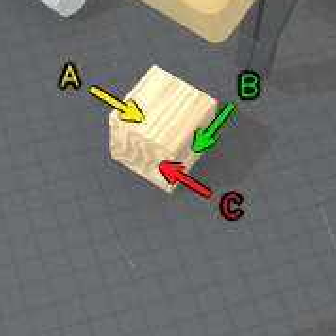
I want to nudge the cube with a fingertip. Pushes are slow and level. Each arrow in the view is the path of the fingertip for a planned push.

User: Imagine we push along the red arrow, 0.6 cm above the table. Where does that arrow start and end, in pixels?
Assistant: From (208, 193) to (163, 166)

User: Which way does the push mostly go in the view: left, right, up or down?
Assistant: left

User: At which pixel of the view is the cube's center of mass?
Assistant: (162, 129)

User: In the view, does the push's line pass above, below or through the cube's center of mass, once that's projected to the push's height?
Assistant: Below it

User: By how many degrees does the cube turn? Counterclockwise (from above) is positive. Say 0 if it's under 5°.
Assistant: -23
